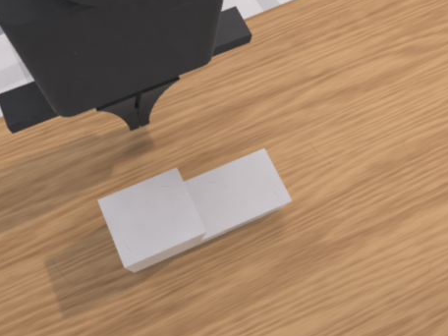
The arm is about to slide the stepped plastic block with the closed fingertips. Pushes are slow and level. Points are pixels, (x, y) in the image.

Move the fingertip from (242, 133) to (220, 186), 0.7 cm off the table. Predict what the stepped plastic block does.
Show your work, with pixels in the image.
In the image, it goes mostly down.
The center of mass is at (181, 214). Projected to the push's height, it's at (180, 219).
The push's line passes right of the center of mass.
Pushing down, right of the center of mass, turns it clockwise.
Answer: It slides, and turns clockwise by about 15° (seen from above).
